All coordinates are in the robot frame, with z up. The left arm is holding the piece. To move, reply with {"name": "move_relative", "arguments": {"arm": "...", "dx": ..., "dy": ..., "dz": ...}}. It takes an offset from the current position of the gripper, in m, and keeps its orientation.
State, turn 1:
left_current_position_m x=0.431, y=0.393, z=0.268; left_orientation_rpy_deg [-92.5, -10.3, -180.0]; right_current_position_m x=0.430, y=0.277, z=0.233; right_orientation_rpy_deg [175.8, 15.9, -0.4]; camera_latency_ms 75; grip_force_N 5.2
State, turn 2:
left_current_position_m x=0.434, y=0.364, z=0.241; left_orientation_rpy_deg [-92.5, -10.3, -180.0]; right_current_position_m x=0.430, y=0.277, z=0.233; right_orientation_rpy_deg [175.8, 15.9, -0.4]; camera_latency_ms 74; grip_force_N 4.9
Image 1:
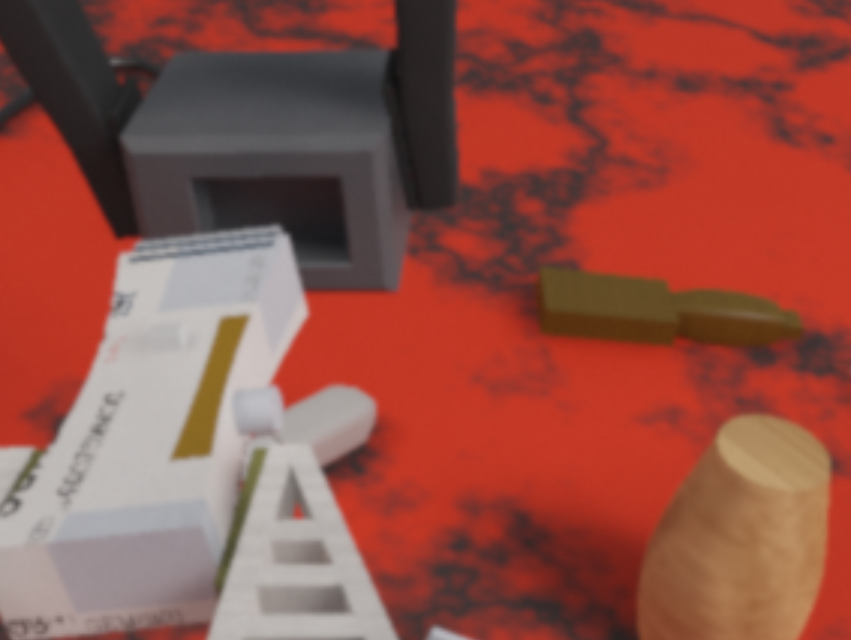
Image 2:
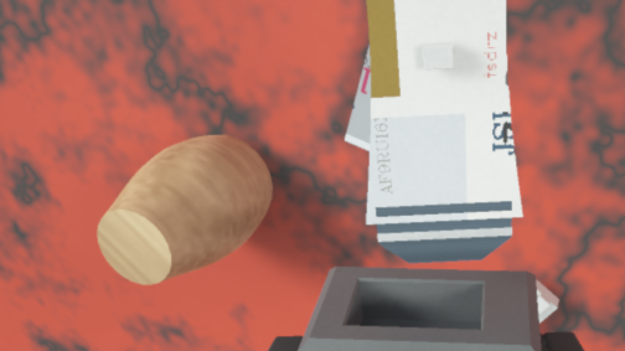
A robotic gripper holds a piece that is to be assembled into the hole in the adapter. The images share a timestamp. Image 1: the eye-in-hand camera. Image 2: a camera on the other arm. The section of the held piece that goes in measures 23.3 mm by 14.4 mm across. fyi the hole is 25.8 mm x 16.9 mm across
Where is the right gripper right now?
x=0.430, y=0.277, z=0.233
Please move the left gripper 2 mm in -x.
{"name": "move_relative", "arguments": {"arm": "left", "dx": -0.002, "dy": 0.000, "dz": 0.000}}
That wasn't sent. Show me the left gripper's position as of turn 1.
x=0.431, y=0.393, z=0.268
